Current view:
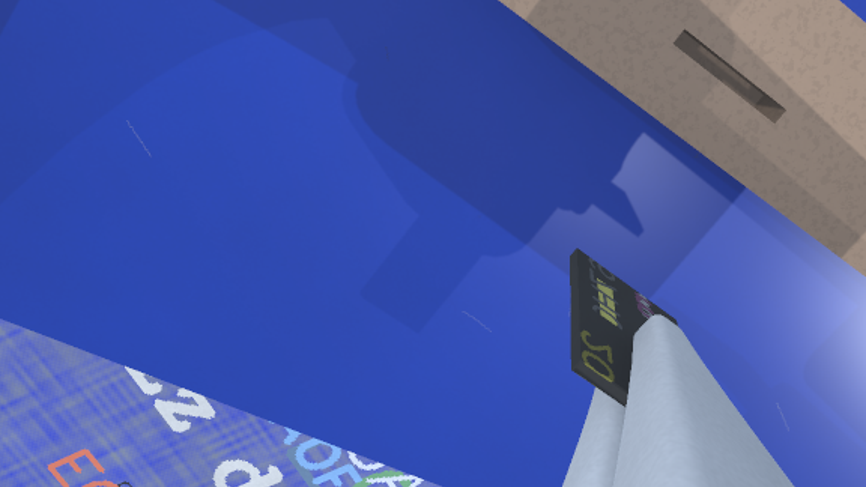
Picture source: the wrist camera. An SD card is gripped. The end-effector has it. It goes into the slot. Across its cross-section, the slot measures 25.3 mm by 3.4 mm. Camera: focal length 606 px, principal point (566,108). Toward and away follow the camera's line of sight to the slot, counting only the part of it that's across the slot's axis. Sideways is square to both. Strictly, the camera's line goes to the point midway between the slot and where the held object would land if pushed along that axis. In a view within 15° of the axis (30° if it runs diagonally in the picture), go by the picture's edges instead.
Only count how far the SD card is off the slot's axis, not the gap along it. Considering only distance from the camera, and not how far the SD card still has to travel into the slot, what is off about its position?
It is too far from the camera

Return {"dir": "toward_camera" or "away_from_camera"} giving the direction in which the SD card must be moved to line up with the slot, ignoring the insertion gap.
{"dir": "toward_camera"}
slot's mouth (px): (730,77)
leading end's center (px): (623,287)
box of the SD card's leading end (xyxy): [569, 247, 676, 326]
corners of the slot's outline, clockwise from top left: (684,28), (786,109), (774,123), (672,43)
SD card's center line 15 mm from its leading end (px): (632,336)
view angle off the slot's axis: 20°

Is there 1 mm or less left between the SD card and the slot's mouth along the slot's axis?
no
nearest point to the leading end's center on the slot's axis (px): (744,86)
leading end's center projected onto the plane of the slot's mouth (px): (618,265)
